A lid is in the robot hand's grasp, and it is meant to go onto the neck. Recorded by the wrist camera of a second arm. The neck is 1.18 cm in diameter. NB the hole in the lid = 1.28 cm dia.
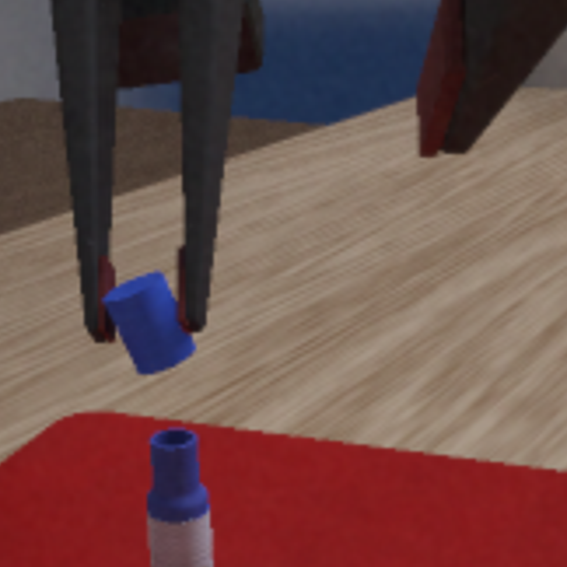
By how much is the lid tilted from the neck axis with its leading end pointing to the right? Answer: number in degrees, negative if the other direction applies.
20
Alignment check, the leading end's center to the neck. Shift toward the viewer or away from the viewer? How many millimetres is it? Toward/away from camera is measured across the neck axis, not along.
toward, 1 mm
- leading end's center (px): [167, 360]
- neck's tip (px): [173, 438]
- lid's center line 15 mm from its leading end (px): [141, 304]
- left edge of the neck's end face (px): [149, 439]
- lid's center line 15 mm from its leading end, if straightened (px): [162, 300]
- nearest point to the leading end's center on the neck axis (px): [167, 361]
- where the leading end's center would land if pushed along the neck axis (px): [172, 436]
